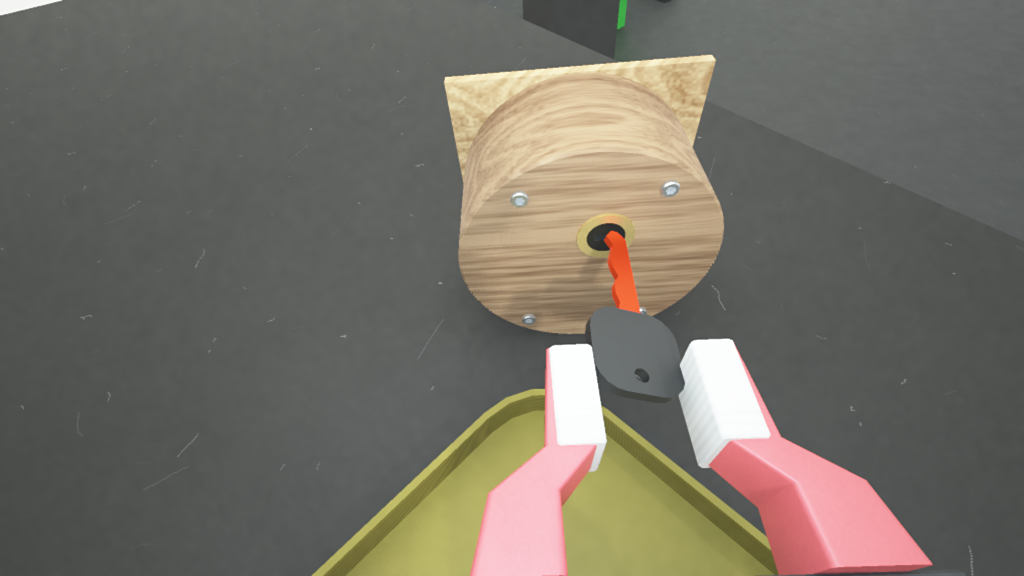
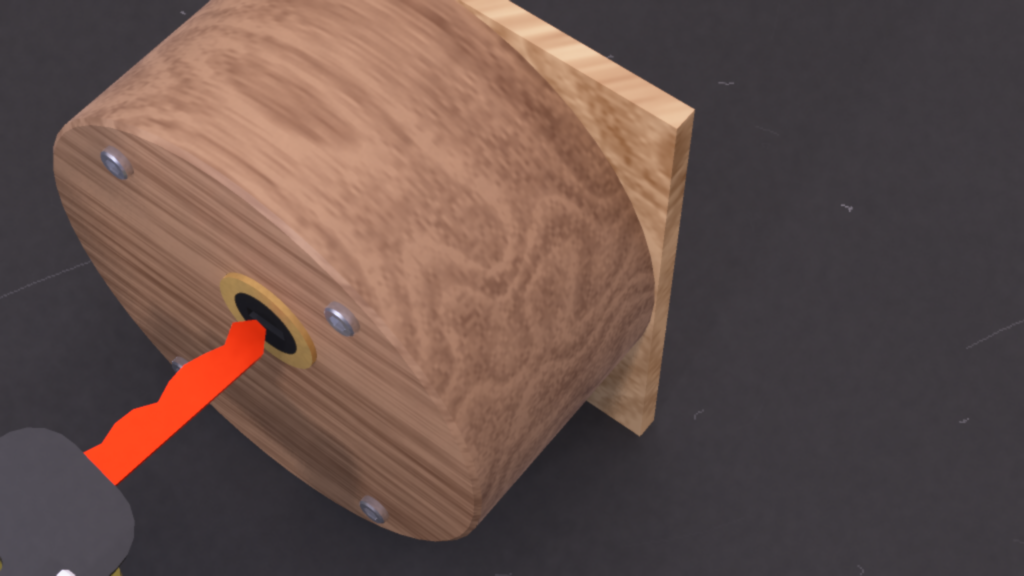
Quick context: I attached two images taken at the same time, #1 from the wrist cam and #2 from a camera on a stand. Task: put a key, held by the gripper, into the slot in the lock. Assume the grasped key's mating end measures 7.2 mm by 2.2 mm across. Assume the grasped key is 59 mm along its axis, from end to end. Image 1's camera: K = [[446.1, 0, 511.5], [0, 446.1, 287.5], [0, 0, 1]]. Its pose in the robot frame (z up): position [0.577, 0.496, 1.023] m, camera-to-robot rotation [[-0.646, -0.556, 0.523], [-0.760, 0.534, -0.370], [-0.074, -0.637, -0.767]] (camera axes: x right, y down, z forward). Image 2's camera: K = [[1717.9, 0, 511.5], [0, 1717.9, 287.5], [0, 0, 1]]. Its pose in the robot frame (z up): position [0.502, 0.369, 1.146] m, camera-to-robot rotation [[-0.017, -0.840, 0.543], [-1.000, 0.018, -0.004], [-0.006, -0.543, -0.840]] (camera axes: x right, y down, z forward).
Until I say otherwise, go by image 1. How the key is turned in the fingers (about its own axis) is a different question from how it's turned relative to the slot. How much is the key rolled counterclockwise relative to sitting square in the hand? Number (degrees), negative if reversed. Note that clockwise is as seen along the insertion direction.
-19
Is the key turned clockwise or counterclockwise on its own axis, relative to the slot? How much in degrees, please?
clockwise, 21°
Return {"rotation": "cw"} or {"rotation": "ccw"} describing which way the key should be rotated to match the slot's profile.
{"rotation": "ccw"}
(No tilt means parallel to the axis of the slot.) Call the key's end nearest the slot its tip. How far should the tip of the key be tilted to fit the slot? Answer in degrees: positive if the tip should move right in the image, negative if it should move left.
-2°
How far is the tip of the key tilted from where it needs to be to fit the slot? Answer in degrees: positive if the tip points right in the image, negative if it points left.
+2°
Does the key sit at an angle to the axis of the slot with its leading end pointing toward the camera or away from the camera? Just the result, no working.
away
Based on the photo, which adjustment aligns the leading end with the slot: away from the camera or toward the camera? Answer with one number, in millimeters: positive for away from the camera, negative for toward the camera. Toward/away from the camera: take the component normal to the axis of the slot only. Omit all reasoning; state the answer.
3.2
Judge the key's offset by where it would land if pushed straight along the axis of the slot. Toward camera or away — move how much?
3.2 mm away from the camera.
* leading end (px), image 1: [612, 234]
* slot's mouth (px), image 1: [605, 237]
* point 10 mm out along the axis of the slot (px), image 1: [610, 258]
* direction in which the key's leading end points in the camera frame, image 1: [0.03, -0.75, 0.66]
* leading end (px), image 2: [259, 326]
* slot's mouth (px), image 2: [265, 323]
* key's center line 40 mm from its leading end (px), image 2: [62, 500]
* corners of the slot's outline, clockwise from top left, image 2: [246, 306], [282, 332], [284, 341], [248, 315]
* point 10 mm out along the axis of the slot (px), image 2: [222, 366]
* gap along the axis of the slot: 2.4 mm
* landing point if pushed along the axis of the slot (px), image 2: [270, 316]
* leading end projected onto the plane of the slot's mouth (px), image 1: [611, 229]
